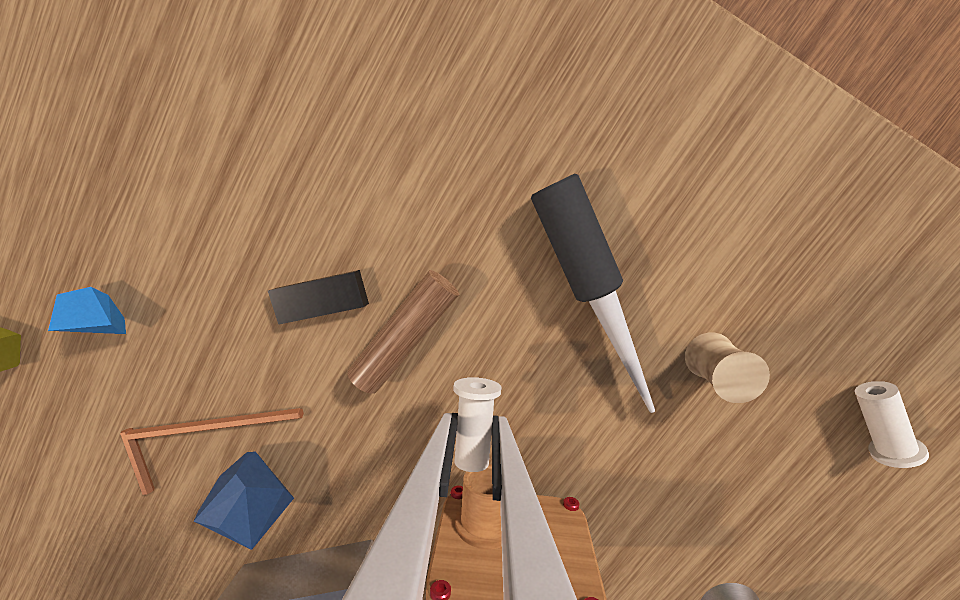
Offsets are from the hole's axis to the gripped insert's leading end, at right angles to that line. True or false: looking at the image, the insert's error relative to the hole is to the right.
False

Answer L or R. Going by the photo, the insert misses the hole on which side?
L

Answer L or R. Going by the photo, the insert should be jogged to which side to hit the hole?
R

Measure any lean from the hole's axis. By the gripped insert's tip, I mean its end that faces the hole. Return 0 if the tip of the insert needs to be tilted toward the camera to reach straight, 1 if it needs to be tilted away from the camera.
1

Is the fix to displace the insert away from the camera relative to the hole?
Yes
